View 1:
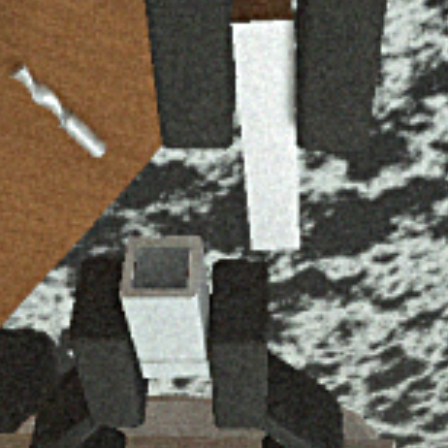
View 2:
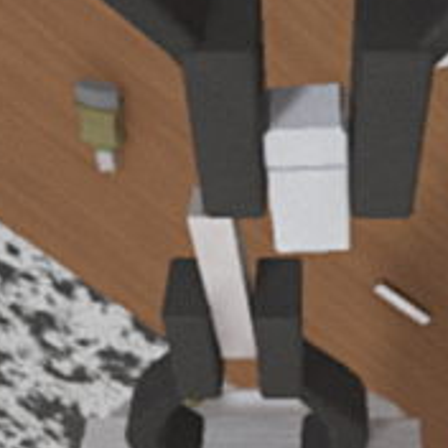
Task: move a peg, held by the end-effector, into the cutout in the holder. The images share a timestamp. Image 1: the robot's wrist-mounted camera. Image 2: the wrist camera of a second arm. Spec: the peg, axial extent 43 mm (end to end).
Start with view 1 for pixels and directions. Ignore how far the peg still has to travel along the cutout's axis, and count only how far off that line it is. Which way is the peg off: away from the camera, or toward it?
away
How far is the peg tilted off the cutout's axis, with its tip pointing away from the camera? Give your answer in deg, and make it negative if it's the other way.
0
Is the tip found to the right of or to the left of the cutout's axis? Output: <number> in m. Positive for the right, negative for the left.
0.018
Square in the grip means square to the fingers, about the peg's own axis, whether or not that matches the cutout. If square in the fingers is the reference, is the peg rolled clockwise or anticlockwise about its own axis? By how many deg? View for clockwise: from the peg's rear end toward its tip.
anticlockwise, 3°
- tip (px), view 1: [274, 231]
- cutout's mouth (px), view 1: [161, 266]
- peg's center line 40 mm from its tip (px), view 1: [262, 23]
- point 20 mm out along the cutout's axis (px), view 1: [142, 176]
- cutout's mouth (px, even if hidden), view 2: [312, 223]
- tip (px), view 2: [211, 201]
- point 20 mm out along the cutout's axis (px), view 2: [318, 297]
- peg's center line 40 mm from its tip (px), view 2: [240, 335]
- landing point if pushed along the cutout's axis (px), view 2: [211, 200]
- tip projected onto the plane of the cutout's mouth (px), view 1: [274, 232]
